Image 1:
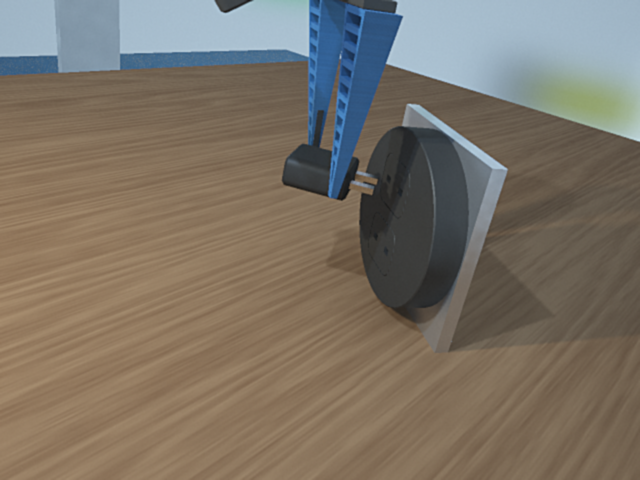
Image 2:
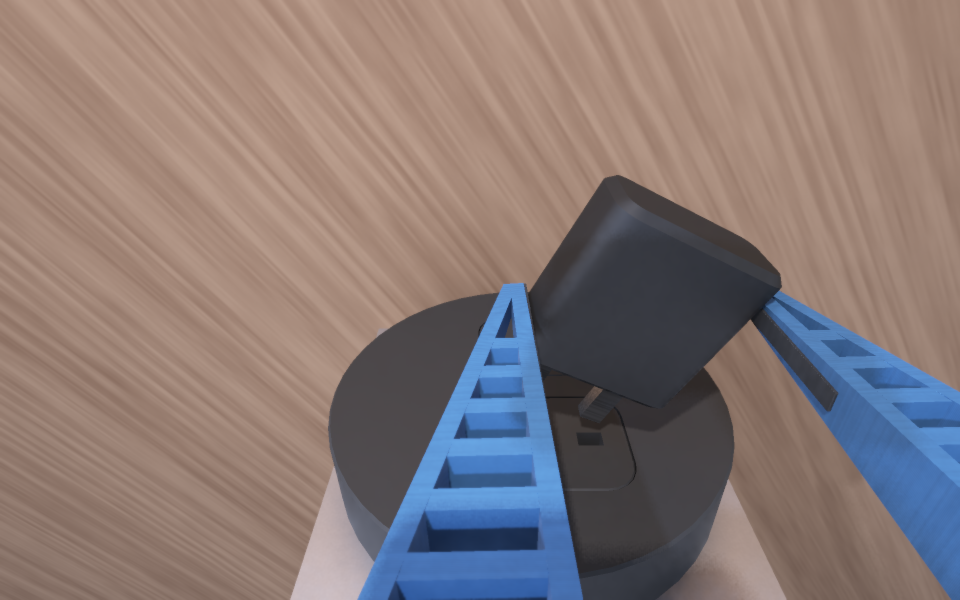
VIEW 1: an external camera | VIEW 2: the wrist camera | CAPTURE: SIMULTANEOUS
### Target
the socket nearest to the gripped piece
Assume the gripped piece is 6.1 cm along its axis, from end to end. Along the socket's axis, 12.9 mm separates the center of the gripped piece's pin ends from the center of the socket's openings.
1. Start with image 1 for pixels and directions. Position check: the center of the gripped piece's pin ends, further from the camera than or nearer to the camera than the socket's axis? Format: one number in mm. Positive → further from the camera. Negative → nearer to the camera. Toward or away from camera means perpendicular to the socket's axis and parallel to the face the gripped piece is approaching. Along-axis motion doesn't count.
0.5

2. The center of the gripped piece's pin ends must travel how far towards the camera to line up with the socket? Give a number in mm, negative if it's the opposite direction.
0.5

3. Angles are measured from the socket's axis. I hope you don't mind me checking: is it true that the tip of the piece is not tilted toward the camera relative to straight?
No

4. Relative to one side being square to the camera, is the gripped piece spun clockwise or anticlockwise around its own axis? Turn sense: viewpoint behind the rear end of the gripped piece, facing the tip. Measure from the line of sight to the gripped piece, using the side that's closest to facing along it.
clockwise

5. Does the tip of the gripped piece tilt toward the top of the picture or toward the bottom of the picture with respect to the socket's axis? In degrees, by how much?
12 degrees down

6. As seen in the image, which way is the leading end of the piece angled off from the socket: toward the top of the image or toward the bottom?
bottom

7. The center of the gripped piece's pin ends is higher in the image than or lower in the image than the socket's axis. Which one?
lower

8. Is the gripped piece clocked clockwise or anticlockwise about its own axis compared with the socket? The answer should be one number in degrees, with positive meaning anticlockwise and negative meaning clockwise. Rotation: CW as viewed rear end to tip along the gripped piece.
2
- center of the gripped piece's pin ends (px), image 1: [376, 185]
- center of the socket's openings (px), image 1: [394, 185]
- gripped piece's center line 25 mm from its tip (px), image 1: [340, 176]
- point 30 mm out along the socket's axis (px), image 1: [352, 183]
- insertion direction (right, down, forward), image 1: [0.96, 0.01, 0.29]
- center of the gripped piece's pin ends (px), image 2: [553, 403]
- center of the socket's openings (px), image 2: [551, 438]
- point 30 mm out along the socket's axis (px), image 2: [556, 355]
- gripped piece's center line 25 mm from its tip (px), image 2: [605, 339]
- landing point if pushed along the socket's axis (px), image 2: [551, 436]
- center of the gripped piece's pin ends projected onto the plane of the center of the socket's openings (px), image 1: [393, 186]
